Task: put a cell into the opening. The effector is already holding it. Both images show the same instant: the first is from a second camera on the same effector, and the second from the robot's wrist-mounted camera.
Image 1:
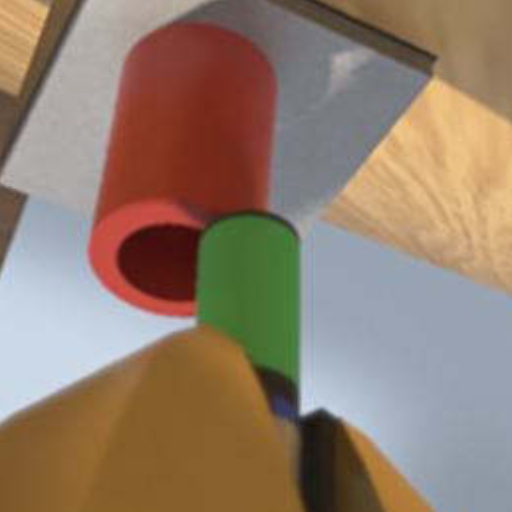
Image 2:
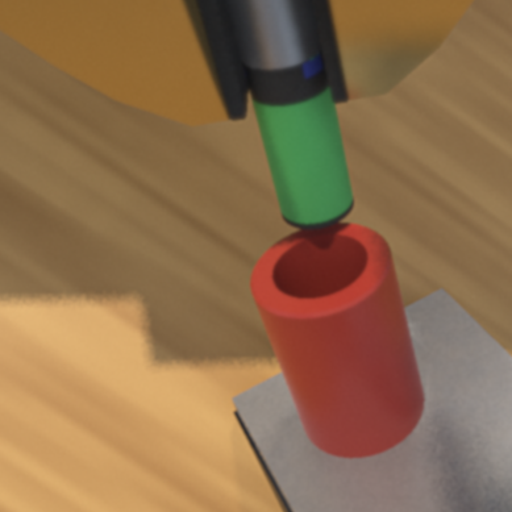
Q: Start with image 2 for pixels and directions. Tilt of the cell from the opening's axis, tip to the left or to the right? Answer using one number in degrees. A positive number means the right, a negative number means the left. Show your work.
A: Tip at (318, 209)
30 mm back along its center line: (272, 9)
If it were straight, that would be at (260, 12)
The difference has a component of 12.5 px to the right
At about 8.28 px/mm, that's 12.5 / 8.28 = 1.5 mm
Its rear end leans asin(1.5 / 30) = 3° that way, so its tip points to the left
Final answer: -3
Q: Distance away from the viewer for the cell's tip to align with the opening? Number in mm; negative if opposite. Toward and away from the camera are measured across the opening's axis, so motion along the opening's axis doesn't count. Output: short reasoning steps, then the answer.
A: Image 2: tip at (318, 209), opening at (319, 265)
Image 1: tip at (250, 239), opening at (175, 264)
Let g be the gap along the axis, d the offset away from image 2's camera, and s the offset to the right in image 2
s ≈ 2.0 mm
In image 2 it looks 7.7 mm out along the axis: 0.79 g + 0.62 d - 0.01 s = 7.7
In image 1 it looks -3.6 mm out along the axis: 0.75 g - 0.54 d + 0.37 s = -3.6
Solving: g = 1.7 mm, d = 10.3 mm
Final answer: -10.3
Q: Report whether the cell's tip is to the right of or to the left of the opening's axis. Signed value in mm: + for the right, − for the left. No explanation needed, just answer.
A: 2.0
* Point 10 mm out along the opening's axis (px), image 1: (166, 335)
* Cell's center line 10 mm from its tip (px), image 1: (248, 315)
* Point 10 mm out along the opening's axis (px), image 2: (301, 205)
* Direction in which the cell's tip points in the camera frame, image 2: [0.12, 0.78, 0.61]
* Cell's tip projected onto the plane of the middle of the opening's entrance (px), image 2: (321, 218)
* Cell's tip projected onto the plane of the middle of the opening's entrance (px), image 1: (251, 228)
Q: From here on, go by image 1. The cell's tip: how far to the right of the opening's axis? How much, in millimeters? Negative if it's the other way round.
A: 7.7
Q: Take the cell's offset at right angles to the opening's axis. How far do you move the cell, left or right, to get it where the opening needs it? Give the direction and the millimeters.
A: 7.7 mm left
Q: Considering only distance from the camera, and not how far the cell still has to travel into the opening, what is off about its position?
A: It is too close to the camera
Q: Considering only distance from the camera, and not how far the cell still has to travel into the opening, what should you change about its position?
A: Move it farther from the camera
